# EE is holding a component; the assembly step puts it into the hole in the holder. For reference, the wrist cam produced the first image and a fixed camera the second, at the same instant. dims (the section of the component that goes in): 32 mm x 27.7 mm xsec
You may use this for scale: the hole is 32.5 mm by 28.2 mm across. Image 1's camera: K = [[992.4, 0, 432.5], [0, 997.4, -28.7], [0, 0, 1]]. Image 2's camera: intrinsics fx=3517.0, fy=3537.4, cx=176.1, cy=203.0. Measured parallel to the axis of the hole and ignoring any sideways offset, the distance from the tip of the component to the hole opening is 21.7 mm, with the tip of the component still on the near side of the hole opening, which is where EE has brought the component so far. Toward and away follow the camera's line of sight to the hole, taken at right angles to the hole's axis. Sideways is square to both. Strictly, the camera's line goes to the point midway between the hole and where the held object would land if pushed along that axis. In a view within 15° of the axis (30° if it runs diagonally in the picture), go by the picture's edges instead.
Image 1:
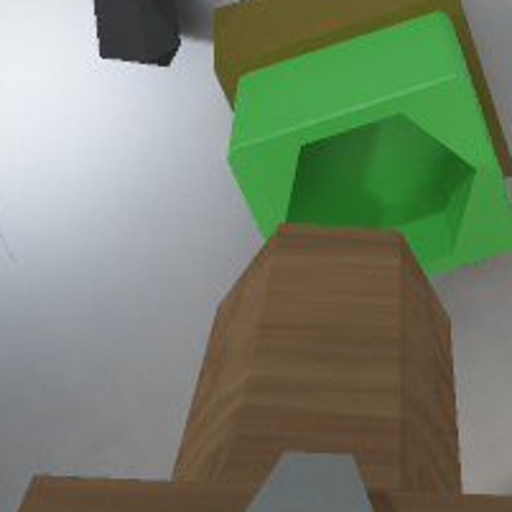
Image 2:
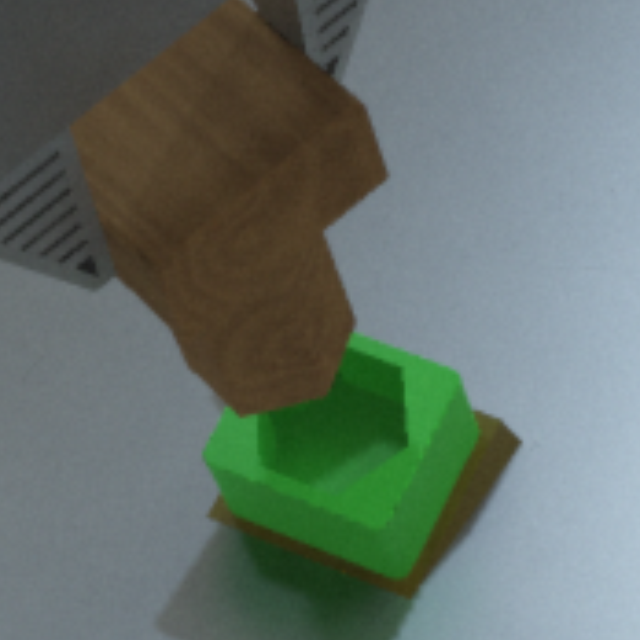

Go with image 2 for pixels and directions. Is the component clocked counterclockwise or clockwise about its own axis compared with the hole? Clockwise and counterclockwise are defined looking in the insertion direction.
Clockwise
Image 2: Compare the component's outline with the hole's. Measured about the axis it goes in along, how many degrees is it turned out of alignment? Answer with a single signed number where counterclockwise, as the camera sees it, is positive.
-22 degrees
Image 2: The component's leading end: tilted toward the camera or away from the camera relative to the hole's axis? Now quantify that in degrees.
Toward, 6°
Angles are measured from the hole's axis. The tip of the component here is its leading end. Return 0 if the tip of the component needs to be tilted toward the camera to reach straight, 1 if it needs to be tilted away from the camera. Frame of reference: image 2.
1
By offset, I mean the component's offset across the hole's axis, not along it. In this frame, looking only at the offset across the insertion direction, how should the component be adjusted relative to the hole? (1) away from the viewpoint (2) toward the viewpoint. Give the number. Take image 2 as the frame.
2
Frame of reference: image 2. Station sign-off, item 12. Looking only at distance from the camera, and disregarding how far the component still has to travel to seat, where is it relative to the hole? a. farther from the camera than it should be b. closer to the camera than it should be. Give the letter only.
a
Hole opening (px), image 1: (379, 201)
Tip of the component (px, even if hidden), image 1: (335, 307)
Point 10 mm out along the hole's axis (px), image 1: (383, 240)
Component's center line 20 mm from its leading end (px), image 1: (324, 415)
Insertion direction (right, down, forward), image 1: [-0.11, -0.38, 0.92]
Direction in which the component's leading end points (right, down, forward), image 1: [-0.03, -0.33, 0.94]
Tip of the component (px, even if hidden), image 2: (273, 347)
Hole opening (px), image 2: (330, 416)
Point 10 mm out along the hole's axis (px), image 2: (320, 392)
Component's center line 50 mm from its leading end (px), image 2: (209, 191)
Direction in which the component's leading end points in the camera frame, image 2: [0.24, 0.56, 0.79]
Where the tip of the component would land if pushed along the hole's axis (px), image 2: (296, 399)
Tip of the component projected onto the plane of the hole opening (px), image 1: (332, 212)
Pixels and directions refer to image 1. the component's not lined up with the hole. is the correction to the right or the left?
to the right
